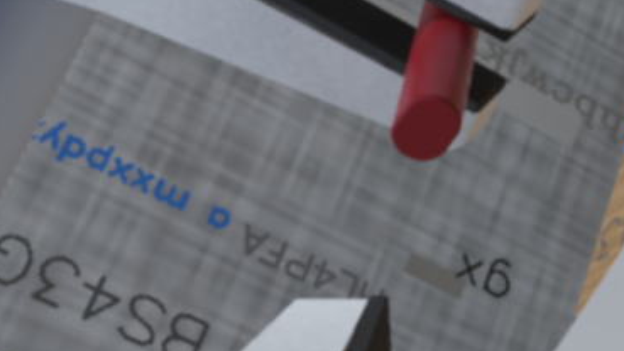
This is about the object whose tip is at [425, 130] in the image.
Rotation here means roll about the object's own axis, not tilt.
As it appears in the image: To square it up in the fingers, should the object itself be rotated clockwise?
No

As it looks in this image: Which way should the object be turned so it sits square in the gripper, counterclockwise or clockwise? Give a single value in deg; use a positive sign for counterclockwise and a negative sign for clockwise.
+12

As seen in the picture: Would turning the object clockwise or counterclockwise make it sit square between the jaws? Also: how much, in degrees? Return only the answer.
12 deg counterclockwise
